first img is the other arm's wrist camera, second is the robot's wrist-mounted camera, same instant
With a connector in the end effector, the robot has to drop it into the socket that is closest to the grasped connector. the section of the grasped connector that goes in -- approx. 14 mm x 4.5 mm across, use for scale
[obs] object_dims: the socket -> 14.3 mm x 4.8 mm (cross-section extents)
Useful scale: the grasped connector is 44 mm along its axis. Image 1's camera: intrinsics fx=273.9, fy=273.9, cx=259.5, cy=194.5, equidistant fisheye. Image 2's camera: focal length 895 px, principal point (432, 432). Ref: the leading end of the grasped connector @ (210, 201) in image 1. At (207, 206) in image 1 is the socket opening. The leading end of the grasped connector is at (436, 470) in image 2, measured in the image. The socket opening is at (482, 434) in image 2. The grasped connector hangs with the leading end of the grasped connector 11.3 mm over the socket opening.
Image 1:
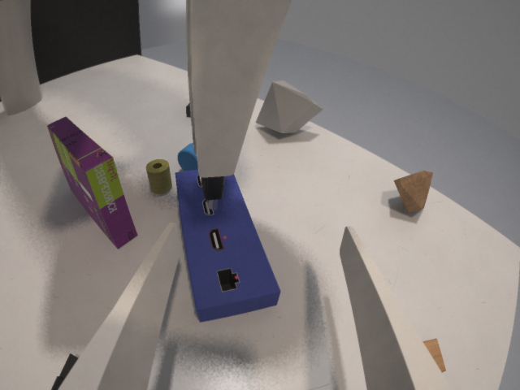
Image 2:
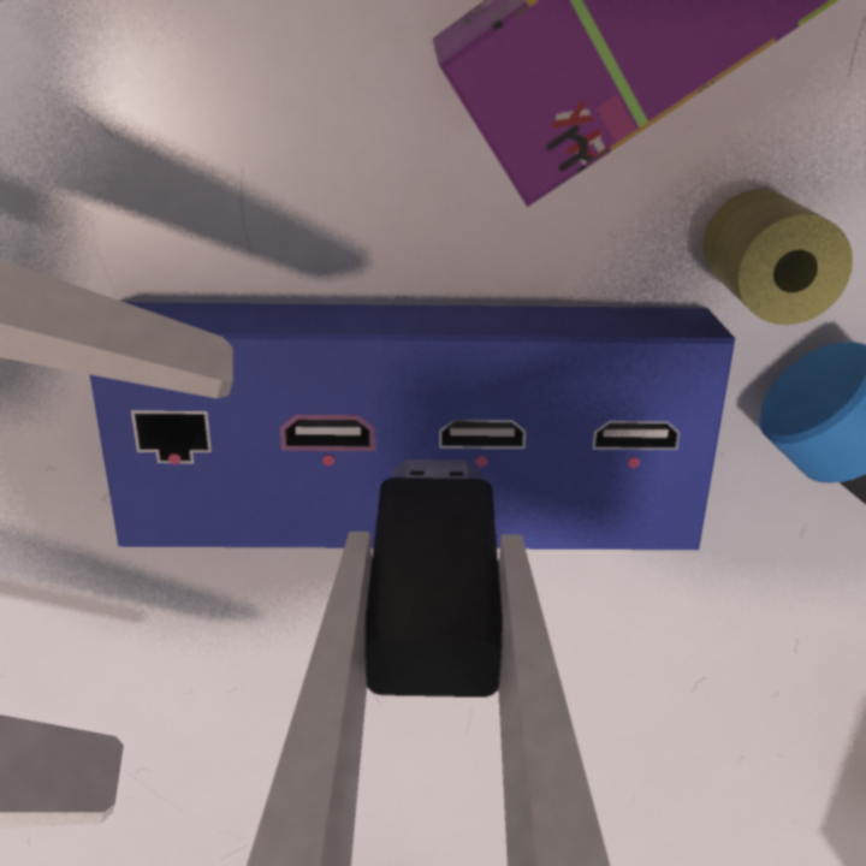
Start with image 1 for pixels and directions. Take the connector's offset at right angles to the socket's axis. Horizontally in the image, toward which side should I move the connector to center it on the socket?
The left.
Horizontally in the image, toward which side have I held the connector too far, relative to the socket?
The right.
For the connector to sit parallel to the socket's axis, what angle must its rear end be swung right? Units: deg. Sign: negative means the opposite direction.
-5
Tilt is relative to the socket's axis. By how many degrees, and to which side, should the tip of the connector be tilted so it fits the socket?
5° to the right
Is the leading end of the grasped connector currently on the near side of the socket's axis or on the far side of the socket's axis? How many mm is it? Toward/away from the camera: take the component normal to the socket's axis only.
near side, 7.9 mm
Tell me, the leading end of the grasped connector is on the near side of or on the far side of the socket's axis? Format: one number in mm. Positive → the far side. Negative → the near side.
-7.9
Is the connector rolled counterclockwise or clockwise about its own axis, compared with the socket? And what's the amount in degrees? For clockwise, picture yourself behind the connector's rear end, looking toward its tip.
0°
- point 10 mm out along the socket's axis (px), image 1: (206, 194)
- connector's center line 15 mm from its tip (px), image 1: (212, 181)
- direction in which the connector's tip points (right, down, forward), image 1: [-0.16, 0.74, 0.65]
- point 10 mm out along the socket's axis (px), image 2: (486, 461)
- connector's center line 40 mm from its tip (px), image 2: (433, 647)
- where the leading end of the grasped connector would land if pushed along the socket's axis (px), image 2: (435, 439)
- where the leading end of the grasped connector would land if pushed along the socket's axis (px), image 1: (211, 215)
